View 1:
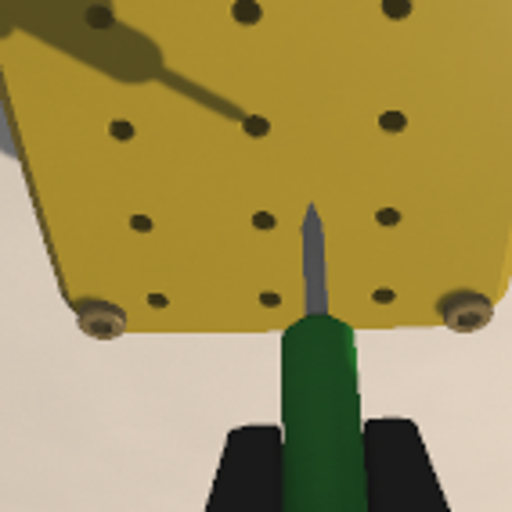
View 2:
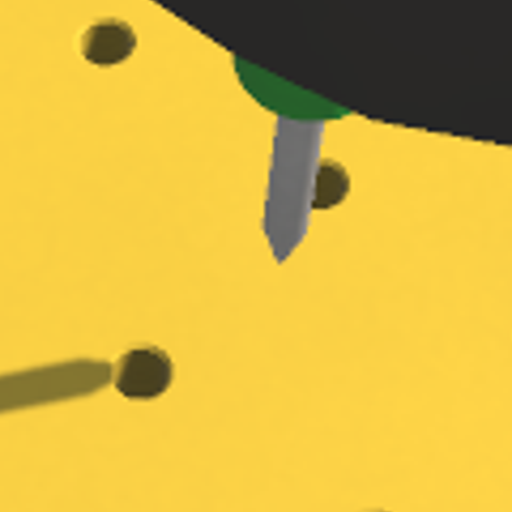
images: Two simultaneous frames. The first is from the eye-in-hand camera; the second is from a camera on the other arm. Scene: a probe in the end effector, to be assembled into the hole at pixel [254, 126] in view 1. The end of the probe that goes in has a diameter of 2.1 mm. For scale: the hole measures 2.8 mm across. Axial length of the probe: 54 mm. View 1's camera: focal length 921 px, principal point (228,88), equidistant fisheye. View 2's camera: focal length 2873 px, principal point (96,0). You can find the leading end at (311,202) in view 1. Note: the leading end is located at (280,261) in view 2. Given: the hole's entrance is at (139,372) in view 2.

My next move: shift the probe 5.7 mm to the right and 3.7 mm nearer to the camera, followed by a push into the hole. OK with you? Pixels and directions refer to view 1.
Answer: Not yet. That move goes the wrong way. Swing the probe's tail end 2° nearer to the camera, pivoting on its leading end. Shift the probe 5.7 mm to the left and 3.7 mm nearer to the camera. Then guide it straight in.
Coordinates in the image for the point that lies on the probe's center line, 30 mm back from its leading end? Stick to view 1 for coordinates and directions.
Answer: (324,479)
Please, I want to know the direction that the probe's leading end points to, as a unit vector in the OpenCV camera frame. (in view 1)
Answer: [0.02, -0.64, 0.77]
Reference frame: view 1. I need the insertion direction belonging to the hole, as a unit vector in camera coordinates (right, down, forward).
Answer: [0.05, -0.61, 0.79]
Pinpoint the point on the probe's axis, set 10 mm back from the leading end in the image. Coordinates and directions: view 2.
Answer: (297,141)
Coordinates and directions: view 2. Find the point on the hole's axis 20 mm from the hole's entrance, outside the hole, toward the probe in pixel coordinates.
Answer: (133,136)
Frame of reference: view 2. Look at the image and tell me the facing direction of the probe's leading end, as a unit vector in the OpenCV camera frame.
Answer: [-0.02, 0.59, 0.80]
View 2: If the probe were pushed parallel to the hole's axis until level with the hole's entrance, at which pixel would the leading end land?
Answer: (276,340)
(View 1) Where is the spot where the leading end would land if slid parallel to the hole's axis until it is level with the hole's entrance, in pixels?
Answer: (309,154)
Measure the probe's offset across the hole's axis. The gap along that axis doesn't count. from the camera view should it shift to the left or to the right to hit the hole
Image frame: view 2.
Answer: to the left
